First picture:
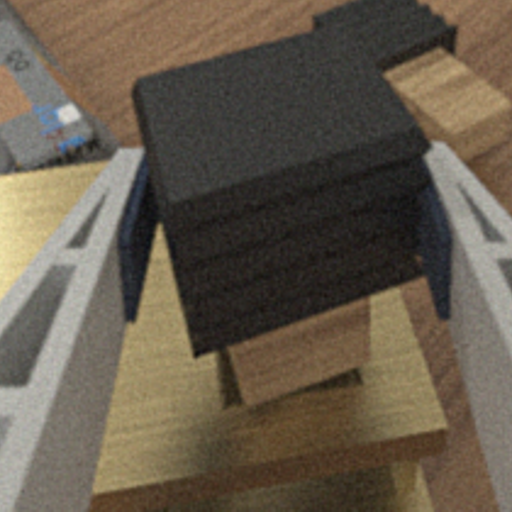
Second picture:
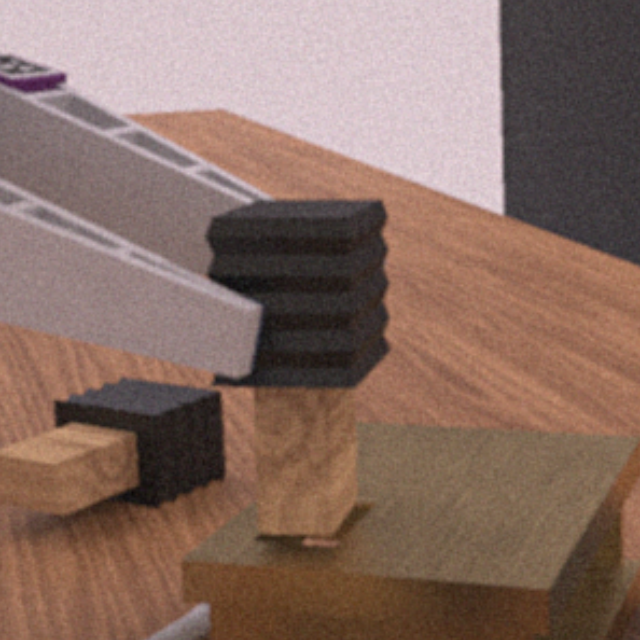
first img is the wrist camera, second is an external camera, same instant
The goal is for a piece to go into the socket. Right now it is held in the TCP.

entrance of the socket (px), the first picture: (283, 350)
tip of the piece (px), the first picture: (295, 348)
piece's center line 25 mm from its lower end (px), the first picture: (284, 247)
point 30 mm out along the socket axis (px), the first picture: (279, 227)
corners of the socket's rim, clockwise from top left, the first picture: (215, 323), (336, 303), (357, 380), (224, 404)
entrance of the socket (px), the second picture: (317, 521)
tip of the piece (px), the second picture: (309, 517)
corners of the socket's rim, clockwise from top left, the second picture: (257, 539), (304, 499), (372, 504), (331, 544)
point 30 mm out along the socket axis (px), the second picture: (309, 352)
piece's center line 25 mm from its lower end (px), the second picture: (305, 374)
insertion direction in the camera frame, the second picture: [0.02, 0.98, 0.19]
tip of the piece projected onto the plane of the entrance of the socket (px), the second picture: (309, 524)
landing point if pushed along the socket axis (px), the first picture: (295, 352)
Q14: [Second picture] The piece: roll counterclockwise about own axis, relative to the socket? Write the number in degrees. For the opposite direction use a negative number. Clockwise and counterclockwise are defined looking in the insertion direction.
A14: +9
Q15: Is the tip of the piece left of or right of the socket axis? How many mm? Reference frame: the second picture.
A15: 1 mm left
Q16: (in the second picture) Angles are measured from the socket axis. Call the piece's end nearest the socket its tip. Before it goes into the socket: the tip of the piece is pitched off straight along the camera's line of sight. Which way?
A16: Toward the lens
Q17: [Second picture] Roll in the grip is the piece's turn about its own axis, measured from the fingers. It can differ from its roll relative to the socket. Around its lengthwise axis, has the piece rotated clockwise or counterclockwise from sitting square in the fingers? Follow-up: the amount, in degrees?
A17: 18° counterclockwise
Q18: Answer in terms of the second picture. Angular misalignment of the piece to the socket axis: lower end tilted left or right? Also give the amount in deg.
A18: 1° left
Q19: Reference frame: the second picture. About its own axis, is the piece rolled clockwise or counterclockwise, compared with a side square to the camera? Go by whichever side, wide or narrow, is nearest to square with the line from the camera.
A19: clockwise
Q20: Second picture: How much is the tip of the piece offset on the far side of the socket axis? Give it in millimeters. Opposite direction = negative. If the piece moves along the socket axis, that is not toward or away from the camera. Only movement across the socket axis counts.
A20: -1
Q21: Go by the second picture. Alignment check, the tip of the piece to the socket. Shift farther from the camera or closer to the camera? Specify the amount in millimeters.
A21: 1 mm farther
